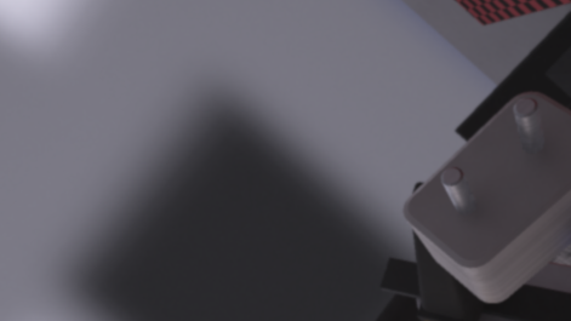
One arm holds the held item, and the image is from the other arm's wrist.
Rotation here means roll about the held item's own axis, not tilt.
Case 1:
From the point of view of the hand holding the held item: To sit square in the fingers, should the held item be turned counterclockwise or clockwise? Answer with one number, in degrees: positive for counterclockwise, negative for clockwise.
-30

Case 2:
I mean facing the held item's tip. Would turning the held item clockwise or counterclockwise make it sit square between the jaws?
Counterclockwise
